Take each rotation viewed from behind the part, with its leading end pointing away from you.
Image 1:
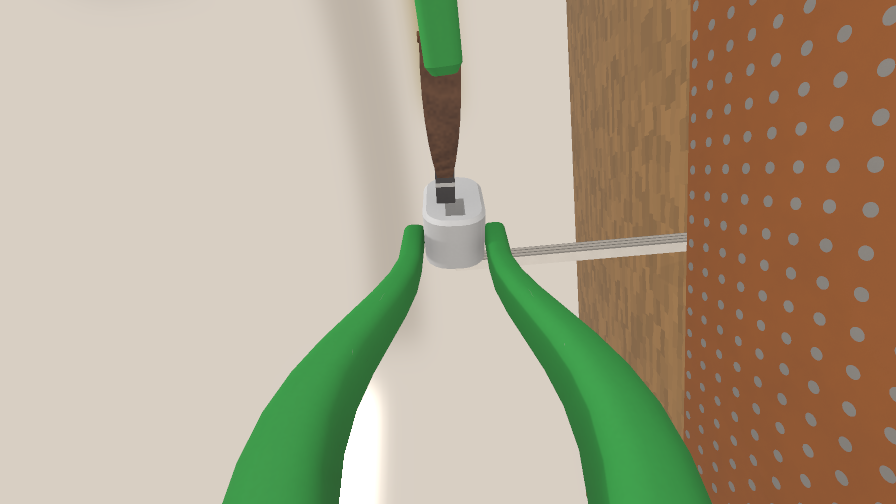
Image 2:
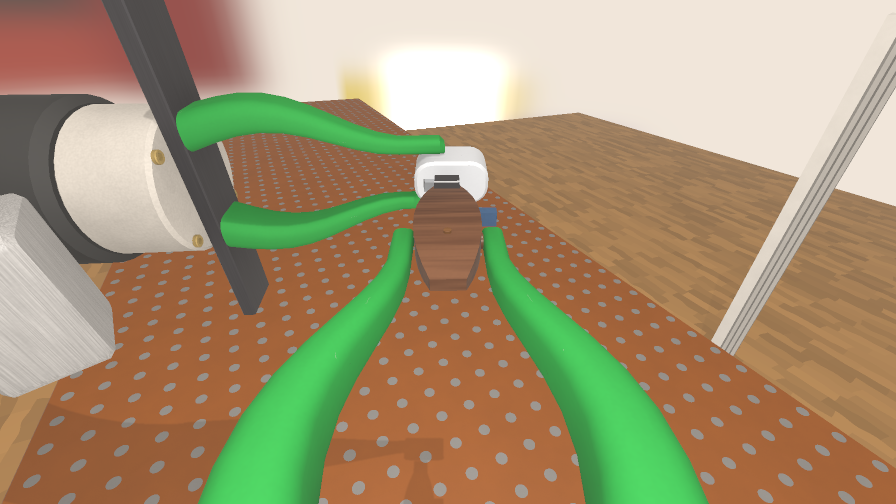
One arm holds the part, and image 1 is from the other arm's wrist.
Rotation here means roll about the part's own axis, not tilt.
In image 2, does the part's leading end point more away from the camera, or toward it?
away
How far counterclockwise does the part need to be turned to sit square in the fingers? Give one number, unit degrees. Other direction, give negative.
0
